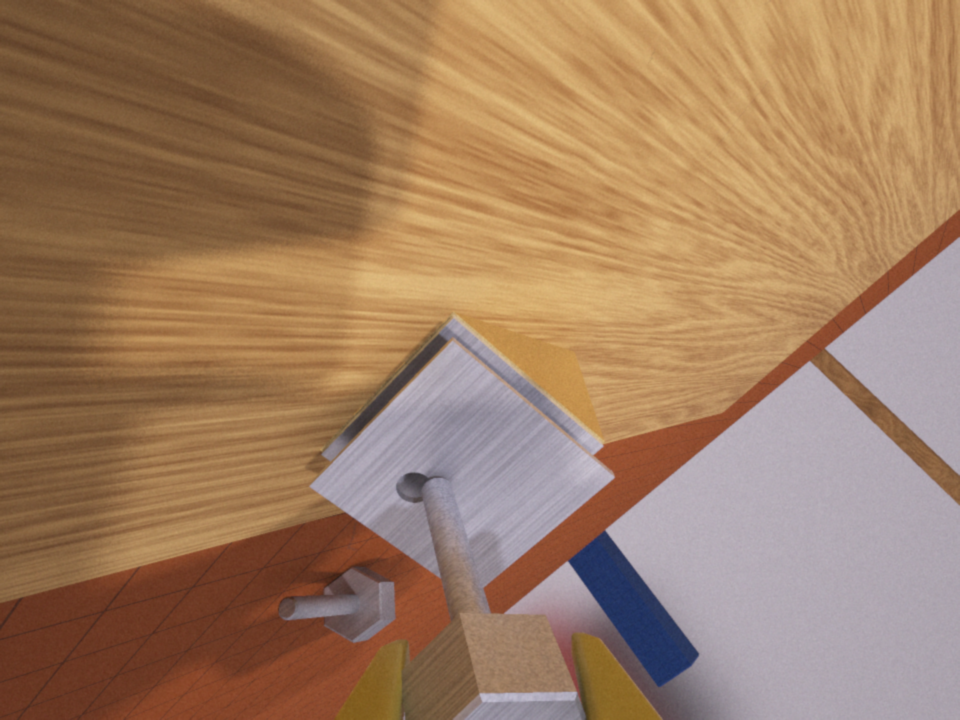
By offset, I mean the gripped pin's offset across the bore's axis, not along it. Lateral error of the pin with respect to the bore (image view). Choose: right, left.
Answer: Right
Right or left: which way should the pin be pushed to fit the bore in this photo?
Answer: It should be pushed to the left.
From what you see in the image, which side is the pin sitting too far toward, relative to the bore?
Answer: The right
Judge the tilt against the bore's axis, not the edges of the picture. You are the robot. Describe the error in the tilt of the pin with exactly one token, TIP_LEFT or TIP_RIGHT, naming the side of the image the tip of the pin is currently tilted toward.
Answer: TIP_LEFT
